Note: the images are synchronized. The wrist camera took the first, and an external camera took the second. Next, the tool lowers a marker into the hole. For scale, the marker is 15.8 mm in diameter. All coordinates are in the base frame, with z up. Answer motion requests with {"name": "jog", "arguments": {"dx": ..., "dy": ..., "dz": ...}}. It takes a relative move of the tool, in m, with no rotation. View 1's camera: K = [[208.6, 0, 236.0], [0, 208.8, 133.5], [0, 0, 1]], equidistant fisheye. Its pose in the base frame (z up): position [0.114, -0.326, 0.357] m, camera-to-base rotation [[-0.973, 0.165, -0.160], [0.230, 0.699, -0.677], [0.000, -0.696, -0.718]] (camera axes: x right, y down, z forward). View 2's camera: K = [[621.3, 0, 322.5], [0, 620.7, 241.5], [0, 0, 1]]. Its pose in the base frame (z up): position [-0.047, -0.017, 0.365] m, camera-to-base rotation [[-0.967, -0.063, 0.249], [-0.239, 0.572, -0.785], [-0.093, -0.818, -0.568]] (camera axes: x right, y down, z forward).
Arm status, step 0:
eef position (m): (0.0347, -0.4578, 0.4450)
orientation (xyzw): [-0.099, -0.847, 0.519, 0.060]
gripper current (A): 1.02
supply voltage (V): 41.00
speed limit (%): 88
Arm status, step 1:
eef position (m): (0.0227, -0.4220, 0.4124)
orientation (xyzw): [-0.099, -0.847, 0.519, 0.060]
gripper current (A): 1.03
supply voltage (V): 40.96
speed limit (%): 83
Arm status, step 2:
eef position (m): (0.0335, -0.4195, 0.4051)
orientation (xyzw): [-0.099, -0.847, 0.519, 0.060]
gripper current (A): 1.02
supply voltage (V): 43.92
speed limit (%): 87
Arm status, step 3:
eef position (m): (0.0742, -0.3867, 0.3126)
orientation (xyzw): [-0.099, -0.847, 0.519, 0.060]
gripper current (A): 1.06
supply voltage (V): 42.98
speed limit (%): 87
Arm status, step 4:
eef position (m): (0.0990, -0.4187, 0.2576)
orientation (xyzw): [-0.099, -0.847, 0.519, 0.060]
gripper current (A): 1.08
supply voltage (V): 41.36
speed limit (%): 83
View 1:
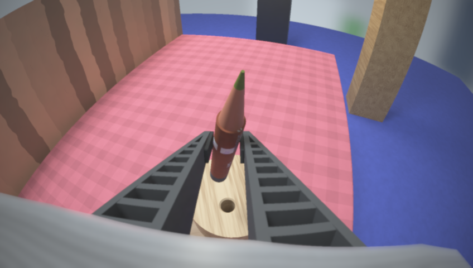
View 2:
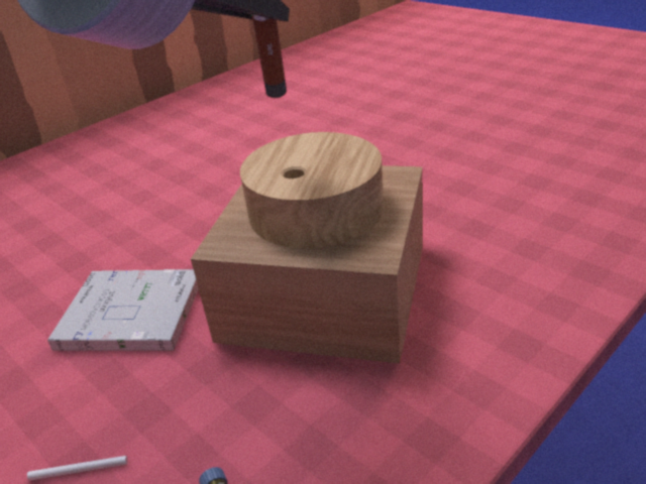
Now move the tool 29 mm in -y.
{"name": "jog", "arguments": {"dx": 0.0000, "dy": -0.0290, "dz": 0.0000}}
